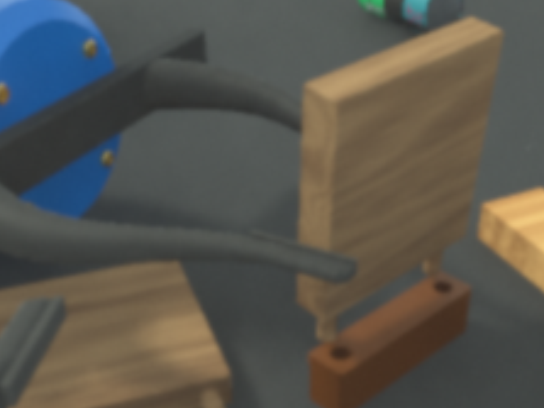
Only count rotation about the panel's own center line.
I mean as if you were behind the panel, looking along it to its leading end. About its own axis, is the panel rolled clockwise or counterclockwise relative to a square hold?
Clockwise
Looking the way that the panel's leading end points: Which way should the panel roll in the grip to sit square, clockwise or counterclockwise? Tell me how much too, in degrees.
20° counterclockwise
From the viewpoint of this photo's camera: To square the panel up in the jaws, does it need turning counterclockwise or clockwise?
Counterclockwise
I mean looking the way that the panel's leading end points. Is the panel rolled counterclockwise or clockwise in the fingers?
Clockwise
